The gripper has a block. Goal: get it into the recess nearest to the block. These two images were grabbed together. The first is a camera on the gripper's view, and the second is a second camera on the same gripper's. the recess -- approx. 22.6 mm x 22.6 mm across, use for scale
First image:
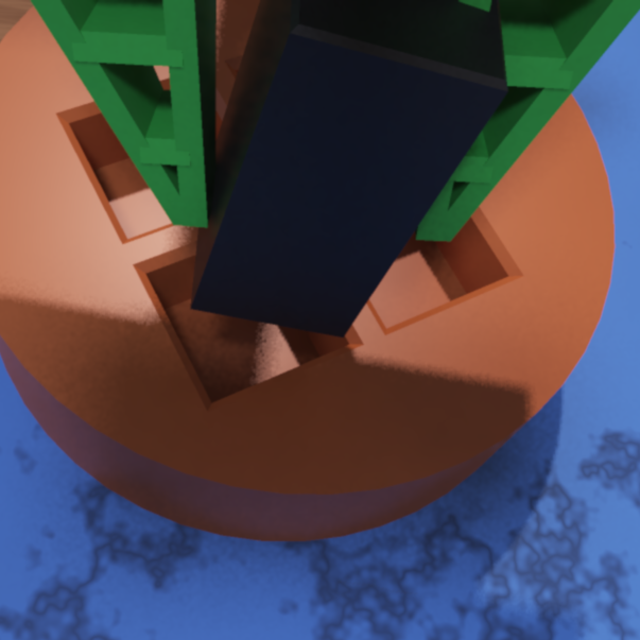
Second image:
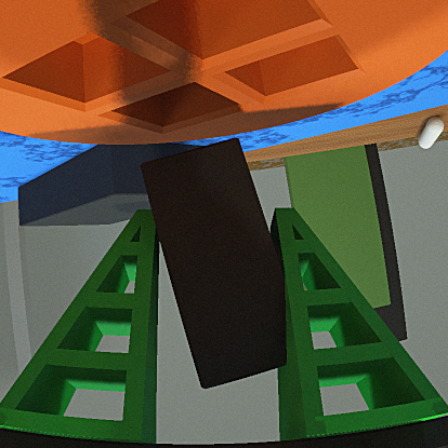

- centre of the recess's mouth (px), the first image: (248, 304)
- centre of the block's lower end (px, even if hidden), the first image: (270, 261)
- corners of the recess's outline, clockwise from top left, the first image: (145, 268), (281, 218), (351, 340), (212, 399)
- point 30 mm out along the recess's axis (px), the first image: (270, 184)
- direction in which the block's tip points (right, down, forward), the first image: [-0.29, 0.43, 0.86]
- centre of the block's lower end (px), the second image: (190, 164)
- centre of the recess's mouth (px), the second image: (176, 111)
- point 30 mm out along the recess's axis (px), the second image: (192, 244)
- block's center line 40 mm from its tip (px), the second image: (243, 342)
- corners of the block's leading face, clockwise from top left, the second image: (142, 162), (234, 137), (231, 164), (153, 186)
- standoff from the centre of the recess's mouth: 12.4 mm
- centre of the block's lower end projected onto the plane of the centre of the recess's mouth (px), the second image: (184, 110)
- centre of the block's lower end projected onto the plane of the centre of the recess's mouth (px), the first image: (261, 304)

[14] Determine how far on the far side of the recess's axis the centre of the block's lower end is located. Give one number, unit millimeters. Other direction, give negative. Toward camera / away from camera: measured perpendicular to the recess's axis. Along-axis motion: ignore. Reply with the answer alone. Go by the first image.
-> 0.4

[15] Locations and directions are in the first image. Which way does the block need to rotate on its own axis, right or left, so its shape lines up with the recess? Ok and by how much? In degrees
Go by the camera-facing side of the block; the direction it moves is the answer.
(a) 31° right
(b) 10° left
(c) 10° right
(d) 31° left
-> a

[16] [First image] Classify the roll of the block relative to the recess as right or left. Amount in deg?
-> left, 31°

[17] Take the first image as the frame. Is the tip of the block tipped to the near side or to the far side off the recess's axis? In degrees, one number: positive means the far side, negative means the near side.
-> -7

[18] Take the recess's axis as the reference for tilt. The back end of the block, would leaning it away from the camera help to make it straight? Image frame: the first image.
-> No

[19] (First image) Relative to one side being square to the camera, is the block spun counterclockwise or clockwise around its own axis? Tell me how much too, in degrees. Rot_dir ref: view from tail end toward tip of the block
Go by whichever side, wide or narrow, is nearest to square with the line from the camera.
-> counterclockwise, 18°

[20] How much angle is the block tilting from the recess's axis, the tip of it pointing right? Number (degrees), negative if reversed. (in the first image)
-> -8

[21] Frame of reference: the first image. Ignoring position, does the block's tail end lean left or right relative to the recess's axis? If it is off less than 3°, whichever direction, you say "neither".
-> right

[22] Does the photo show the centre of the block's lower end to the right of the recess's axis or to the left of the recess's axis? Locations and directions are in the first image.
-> right

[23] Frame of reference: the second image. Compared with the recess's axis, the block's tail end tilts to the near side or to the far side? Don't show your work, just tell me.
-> near side

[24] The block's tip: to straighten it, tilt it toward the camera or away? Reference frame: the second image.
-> Toward, by 6°.

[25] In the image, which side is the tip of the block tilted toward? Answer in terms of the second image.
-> Left
